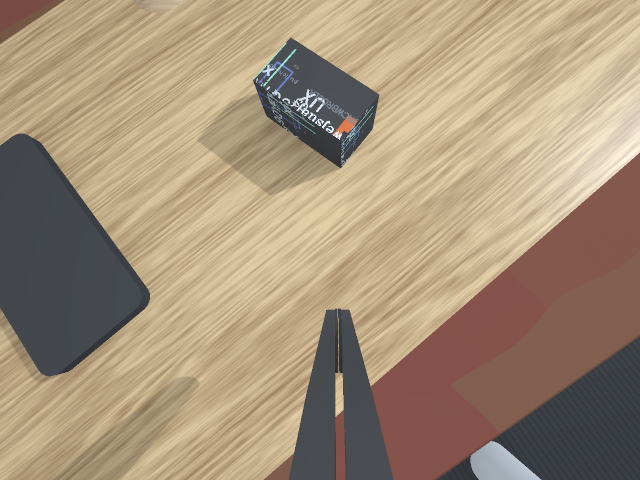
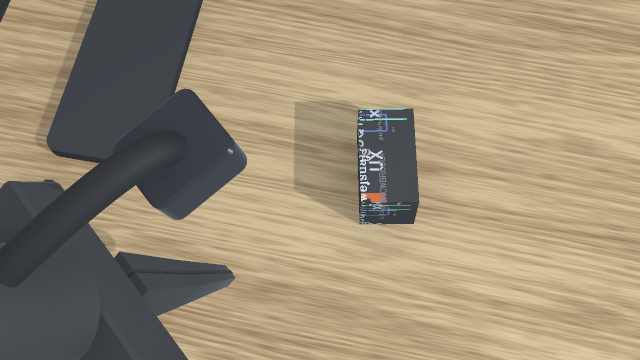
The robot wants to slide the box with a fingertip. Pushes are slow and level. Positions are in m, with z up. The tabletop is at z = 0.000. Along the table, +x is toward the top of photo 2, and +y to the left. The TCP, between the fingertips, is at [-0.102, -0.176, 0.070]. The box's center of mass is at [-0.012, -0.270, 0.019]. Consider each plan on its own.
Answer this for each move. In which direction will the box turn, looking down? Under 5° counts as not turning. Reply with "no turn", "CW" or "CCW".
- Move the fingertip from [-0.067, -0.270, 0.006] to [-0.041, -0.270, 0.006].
no turn
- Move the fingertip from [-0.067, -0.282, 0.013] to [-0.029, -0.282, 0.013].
CCW
